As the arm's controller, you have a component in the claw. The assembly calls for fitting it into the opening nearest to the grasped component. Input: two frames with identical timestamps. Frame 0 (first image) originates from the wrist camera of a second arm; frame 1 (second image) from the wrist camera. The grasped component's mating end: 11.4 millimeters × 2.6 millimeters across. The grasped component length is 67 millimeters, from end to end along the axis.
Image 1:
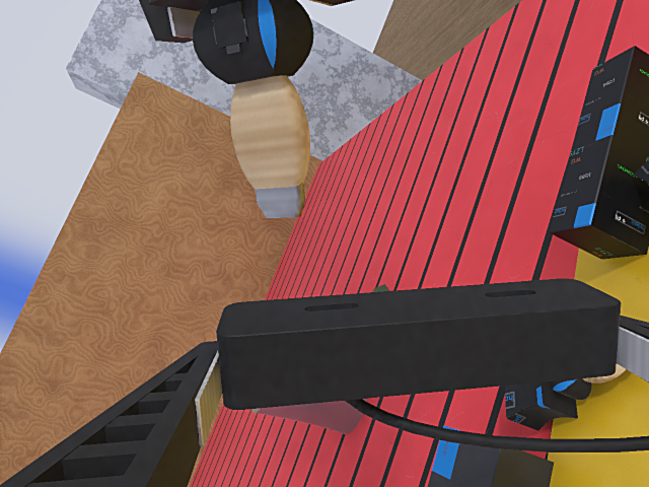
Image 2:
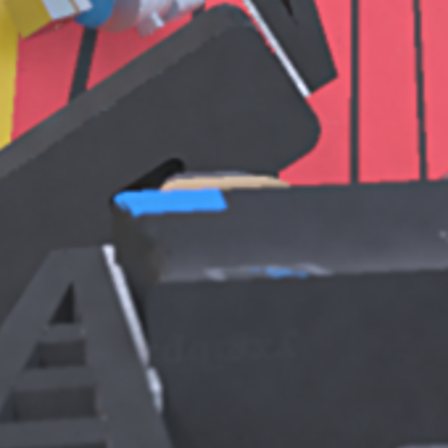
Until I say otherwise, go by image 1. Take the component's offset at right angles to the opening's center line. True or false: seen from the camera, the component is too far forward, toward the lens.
True

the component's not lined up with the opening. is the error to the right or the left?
to the left

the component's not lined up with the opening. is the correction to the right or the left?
to the right

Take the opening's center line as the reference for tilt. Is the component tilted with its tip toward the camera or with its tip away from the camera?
It's tilted 2° with its tip away from the camera.

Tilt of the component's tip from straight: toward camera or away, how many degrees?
Away, 2°

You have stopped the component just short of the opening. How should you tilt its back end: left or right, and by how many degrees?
Right, 5°

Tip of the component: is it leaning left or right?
Right.

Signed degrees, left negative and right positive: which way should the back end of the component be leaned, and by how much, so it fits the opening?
+5°
